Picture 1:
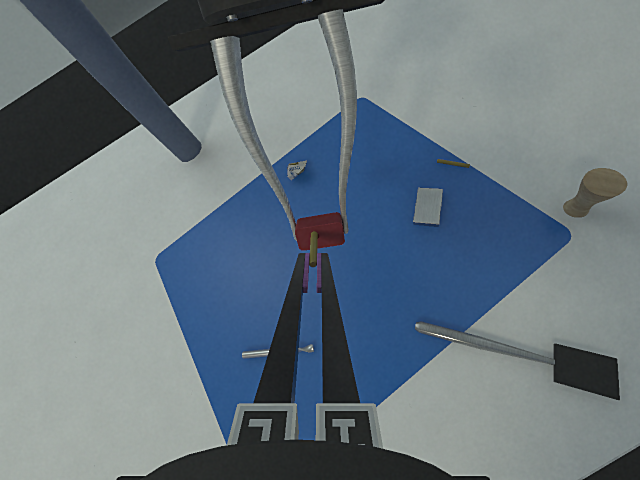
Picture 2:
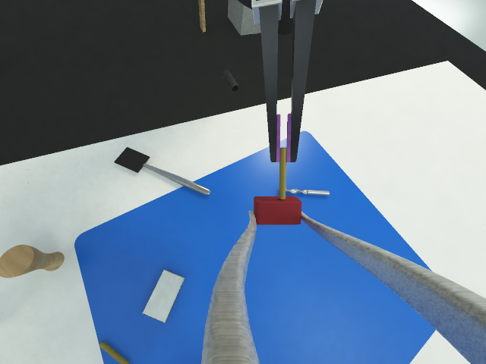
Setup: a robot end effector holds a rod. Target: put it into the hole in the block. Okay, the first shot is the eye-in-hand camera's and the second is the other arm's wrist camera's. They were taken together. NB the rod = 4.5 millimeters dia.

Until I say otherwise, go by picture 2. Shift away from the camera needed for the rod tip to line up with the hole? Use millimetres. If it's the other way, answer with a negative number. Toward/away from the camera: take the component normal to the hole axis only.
2.0
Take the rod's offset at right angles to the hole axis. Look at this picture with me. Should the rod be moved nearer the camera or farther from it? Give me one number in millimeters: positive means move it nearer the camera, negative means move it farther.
-2.0 mm
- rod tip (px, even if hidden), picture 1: (314, 234)
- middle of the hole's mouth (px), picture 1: (316, 236)
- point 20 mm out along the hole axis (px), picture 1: (315, 252)
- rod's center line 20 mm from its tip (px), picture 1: (313, 249)
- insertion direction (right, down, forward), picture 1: [0.01, -0.51, 0.86]
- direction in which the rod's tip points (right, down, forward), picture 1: [0.00, -0.49, 0.87]
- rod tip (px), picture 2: (282, 199)
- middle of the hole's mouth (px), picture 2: (280, 199)
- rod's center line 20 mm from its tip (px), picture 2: (282, 171)
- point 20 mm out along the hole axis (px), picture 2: (281, 171)
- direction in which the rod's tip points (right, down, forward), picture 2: [0.02, 0.98, 0.18]
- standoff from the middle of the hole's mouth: 0.8 mm
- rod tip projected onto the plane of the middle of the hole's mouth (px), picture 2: (282, 200)
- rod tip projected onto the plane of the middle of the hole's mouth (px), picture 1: (314, 233)
